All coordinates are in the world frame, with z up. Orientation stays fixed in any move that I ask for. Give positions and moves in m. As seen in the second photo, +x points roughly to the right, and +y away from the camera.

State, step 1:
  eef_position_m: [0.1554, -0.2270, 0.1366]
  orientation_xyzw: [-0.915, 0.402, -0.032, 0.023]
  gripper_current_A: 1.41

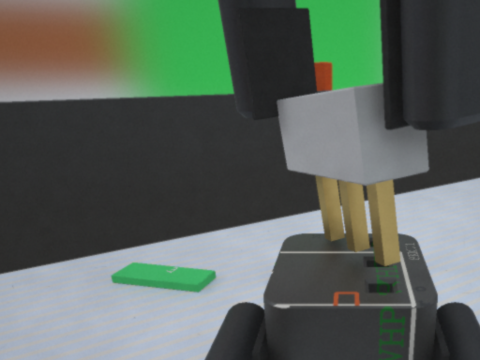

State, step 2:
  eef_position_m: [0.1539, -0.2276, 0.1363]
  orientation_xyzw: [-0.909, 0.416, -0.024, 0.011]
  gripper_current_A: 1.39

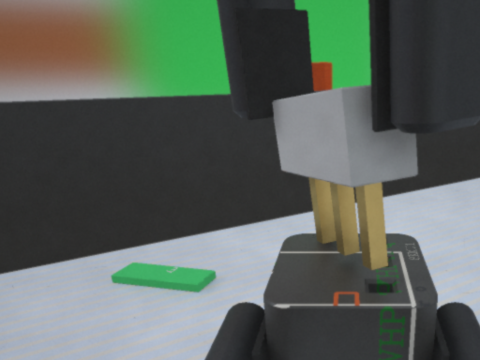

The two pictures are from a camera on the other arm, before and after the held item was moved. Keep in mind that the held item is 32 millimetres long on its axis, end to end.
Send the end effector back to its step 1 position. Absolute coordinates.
[0.1554, -0.2270, 0.1366]
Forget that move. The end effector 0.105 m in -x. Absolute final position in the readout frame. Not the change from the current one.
[0.0489, -0.2276, 0.1363]
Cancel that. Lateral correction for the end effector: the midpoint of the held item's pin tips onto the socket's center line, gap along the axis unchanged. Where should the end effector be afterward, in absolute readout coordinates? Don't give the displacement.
[0.1602, -0.2287, 0.1363]
